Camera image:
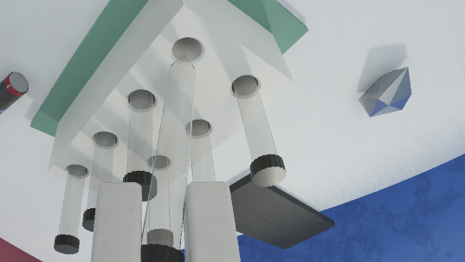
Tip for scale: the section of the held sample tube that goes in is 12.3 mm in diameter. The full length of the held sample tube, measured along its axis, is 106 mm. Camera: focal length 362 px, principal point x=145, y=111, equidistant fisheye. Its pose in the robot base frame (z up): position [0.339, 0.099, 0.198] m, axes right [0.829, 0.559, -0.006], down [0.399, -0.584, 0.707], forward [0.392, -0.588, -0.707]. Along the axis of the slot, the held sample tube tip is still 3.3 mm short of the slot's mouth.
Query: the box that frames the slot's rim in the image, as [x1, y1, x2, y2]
[172, 38, 202, 63]
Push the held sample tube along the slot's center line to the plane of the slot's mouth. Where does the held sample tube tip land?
x=183, y=53
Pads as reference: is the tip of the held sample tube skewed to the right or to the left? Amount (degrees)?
8° right
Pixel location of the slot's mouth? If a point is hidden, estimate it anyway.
x=187, y=51
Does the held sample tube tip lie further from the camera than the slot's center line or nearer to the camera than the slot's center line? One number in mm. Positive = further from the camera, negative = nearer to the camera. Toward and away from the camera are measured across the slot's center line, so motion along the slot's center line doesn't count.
+0.8
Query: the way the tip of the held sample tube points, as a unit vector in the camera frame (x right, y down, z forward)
[0.15, -0.70, 0.70]
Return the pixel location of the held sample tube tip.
x=184, y=57
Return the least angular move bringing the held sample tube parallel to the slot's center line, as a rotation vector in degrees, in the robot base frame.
[-5, 7, 0]
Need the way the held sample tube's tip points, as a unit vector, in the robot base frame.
[0.12, 0.08, -0.99]
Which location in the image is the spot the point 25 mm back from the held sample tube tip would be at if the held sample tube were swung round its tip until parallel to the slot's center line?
x=188, y=92
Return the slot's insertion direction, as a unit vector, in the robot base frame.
[0.00, 0.00, -1.00]
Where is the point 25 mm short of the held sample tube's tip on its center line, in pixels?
x=180, y=91
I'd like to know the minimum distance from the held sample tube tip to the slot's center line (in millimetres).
2.1
